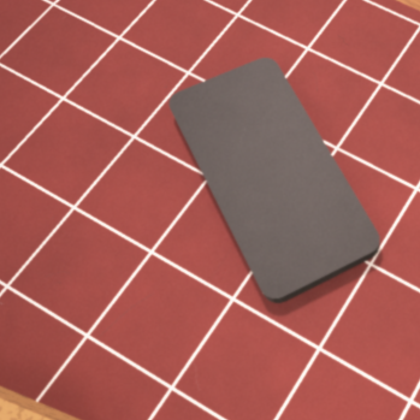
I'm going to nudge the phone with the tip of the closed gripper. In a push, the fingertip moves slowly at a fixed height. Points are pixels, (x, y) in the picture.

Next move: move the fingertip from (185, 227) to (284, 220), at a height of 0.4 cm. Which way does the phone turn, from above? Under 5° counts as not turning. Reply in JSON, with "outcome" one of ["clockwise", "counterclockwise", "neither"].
{"outcome": "counterclockwise"}

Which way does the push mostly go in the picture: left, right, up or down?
right
